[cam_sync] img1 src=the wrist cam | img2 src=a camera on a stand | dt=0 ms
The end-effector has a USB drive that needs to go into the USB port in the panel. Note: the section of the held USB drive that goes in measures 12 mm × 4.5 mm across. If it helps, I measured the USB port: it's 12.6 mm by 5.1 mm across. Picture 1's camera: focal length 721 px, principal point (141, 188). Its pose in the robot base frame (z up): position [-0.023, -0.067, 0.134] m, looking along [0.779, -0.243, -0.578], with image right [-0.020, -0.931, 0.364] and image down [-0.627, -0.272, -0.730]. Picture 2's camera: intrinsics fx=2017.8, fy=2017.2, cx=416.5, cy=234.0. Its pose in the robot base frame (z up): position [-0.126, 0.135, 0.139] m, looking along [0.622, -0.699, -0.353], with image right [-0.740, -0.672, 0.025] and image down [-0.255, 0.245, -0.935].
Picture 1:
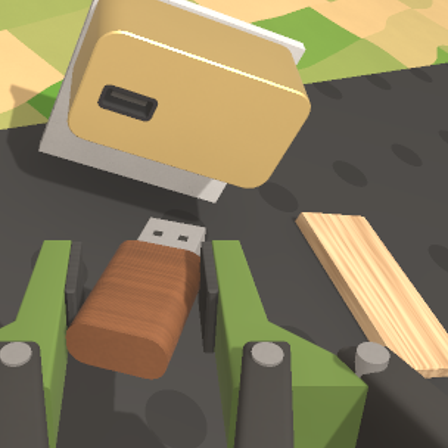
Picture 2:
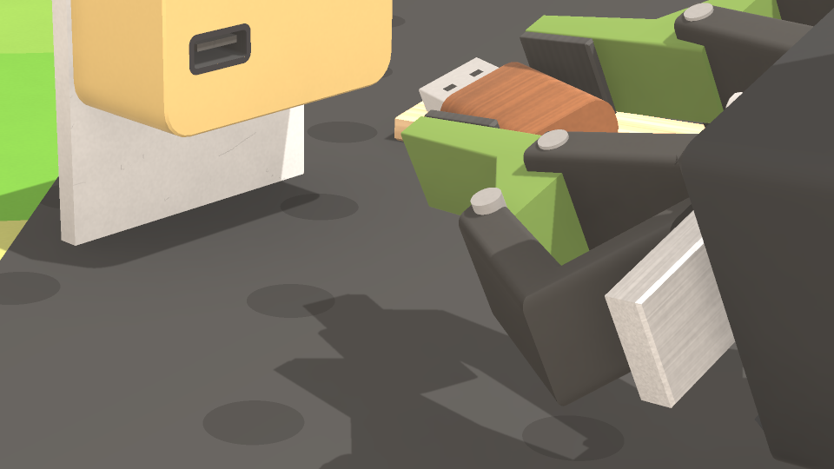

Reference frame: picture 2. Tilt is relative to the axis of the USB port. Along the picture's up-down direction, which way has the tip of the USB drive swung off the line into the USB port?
Upward
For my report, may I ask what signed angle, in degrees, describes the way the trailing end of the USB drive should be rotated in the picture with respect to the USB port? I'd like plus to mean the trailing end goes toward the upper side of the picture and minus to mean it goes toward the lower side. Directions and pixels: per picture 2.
+5.8°
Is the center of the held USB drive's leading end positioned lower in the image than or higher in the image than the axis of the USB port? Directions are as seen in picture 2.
Higher
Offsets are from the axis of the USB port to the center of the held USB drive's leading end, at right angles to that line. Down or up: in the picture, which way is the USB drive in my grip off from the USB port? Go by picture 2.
up
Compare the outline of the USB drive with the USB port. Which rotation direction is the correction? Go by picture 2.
Clockwise
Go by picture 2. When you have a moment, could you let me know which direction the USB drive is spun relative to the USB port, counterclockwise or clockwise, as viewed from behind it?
Counterclockwise
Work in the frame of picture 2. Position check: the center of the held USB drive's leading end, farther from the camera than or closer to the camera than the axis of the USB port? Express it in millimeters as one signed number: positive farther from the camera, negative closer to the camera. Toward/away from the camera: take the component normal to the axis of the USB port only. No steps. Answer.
9.0
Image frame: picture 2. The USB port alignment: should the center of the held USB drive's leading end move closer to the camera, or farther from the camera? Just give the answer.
Closer
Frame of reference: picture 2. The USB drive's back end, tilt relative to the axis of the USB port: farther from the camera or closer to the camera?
Closer
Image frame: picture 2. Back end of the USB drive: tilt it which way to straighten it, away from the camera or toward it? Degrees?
Away from the camera, 20.4°
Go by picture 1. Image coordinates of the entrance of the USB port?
(127, 103)
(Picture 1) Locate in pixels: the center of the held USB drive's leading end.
(177, 230)
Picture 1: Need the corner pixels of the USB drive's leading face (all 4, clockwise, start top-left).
(150, 216), (206, 227), (204, 245), (149, 234)
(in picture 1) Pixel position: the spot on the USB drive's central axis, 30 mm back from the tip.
(132, 318)
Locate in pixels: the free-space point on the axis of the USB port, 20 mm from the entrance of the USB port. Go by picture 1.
(128, 148)
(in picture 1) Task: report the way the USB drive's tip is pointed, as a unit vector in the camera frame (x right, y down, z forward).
[0.30, -0.46, 0.83]
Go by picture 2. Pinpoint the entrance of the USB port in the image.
(220, 49)
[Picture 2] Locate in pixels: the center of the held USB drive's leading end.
(451, 84)
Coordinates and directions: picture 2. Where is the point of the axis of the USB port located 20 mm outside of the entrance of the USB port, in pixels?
(298, 71)
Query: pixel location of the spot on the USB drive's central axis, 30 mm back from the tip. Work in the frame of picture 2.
(540, 128)
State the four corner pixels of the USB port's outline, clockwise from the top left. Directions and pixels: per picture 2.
(193, 41), (245, 29), (246, 56), (194, 69)
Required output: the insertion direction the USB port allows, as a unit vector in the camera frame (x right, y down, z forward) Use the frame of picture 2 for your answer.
[-0.74, -0.25, 0.62]
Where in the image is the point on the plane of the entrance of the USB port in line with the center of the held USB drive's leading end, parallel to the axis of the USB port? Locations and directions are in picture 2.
(261, 31)
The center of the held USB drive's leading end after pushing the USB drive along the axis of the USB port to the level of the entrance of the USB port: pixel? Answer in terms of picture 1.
(166, 110)
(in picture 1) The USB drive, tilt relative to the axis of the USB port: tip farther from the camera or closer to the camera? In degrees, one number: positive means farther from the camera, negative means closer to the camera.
10.9
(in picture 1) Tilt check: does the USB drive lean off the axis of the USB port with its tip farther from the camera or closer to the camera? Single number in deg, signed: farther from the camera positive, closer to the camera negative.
10.9
